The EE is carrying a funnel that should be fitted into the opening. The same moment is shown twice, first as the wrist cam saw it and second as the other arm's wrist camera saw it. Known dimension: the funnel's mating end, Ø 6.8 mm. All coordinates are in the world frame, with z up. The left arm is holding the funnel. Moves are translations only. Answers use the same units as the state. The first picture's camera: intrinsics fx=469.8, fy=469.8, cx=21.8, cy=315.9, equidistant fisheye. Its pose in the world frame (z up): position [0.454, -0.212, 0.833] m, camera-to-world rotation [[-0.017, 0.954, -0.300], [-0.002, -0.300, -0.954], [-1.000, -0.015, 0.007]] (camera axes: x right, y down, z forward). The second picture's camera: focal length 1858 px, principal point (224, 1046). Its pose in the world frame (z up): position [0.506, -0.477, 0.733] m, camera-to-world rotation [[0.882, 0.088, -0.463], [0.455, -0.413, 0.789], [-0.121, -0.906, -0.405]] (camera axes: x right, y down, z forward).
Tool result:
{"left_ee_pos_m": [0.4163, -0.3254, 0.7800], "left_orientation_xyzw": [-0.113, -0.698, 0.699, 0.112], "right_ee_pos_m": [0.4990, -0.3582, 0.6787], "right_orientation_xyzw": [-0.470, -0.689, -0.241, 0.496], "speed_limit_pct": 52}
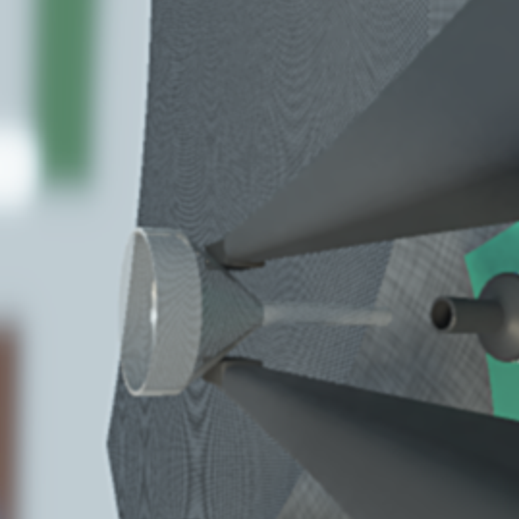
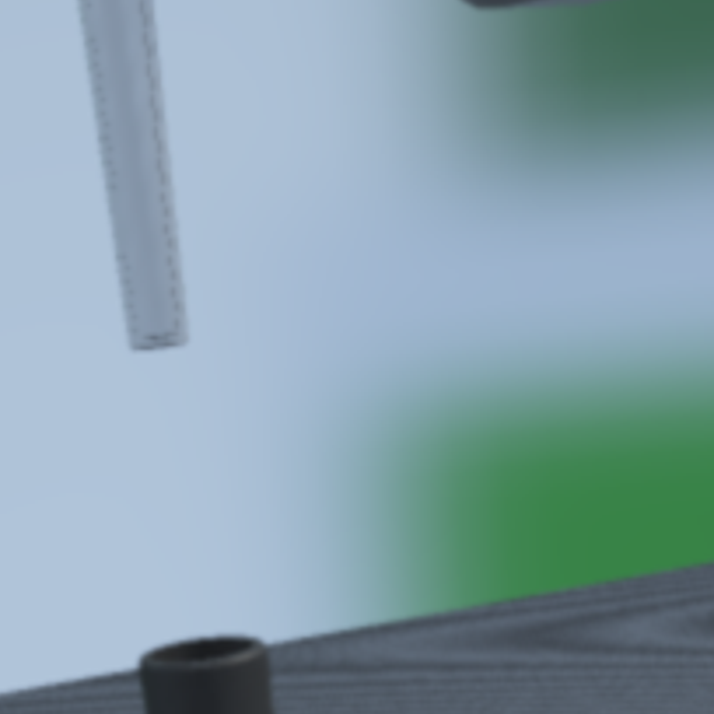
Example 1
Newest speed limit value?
52%
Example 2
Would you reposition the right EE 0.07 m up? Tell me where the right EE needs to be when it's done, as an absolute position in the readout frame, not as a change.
[0.4990, -0.3582, 0.7487]
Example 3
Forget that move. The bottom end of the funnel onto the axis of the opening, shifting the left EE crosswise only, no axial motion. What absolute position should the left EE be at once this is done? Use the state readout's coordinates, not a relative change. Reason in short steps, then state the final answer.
Now at [0.4163, -0.3254, 0.7800]
Move by [-0.0004, 0.0013, 0.0000]
x: 0.4163 - 0.0004 = 0.4159
y: -0.3254 + 0.0013 = -0.3241
z: 0.7800 + 0.0000 = 0.7800
So: [0.4159, -0.3241, 0.7800]
